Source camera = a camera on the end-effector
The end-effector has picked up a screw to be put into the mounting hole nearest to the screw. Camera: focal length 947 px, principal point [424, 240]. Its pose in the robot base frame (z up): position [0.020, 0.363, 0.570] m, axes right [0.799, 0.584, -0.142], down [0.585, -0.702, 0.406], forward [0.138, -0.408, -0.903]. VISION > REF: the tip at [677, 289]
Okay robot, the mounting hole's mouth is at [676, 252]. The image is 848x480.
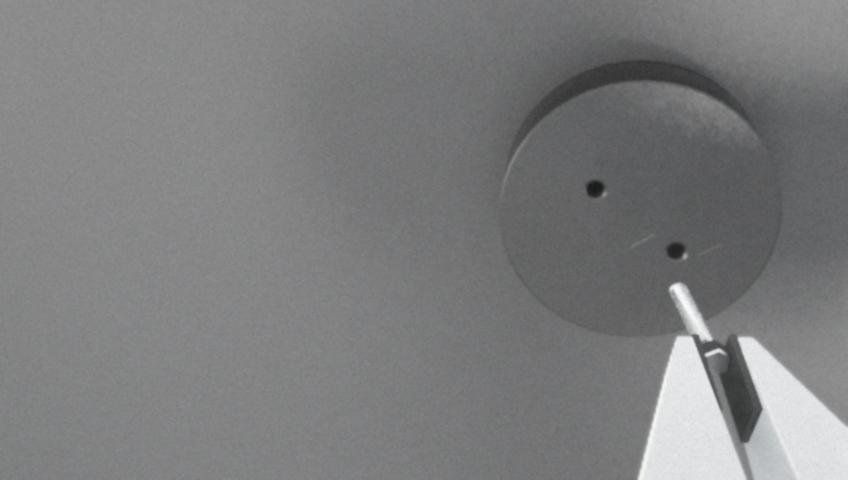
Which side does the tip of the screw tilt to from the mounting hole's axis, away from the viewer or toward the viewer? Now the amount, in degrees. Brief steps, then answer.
If it were straight, the screw would be seen about 28° from end-on
It's seen about 34° from end-on
Its back end leans 34 - 28 = 6° away from the viewer, so its tip points toward the viewer
=> 6° toward
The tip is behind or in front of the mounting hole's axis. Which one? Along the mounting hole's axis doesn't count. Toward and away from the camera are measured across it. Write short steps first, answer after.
Tip at [677, 289], mounting hole at [676, 252]
Gap along the axis ≈ 19.9 mm
Pushed straight in, it lands at [667, 243]
Its miss has a component of 10.1 px toward the viewer
Scale that way ≈ 4.61 px/mm
Offset = 10.1 / 4.61 = 2.2 mm
=> in front
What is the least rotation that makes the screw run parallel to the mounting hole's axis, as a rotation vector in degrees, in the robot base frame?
[3, -10, 0]
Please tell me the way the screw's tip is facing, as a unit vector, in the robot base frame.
[-0.17, -0.05, -0.98]
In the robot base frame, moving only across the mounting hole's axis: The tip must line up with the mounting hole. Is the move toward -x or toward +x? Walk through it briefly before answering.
Move to the right ≈ 1.2 mm, along [0.60, 0.80, 0.00]
Move away from the viewer ≈ 2.2 mm, along [0.80, -0.60, 0.00]
x: 1.2 × 0.6 + 2.2 × 0.8 = 2.5 mm
=> +x
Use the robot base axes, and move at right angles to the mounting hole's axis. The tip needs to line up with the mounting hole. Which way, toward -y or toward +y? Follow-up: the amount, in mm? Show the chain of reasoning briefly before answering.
Move to the right ≈ 1.2 mm, along [0.60, 0.80, 0.00]
Move away from the viewer ≈ 2.2 mm, along [0.80, -0.60, 0.00]
y: 1.2 × 0.8 + 2.2 × -0.6 = -0.4 mm
=> 0.4 mm -y
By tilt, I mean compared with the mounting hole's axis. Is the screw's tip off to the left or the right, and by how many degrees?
The left, 8°
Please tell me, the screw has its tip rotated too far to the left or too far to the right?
Too far to the left.
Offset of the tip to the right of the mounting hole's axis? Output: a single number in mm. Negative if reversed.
-1.2
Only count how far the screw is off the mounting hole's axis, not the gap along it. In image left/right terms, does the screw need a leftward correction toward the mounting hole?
No
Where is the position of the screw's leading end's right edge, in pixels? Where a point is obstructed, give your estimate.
[686, 287]
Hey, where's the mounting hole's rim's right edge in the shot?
[685, 250]
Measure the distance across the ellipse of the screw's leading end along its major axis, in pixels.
17
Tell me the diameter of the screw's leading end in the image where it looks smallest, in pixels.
14
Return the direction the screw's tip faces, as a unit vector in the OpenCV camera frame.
[-0.02, -0.46, 0.89]
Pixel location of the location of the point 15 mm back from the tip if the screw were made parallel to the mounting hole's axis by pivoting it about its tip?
[686, 331]
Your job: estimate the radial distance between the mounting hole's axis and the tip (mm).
2.5
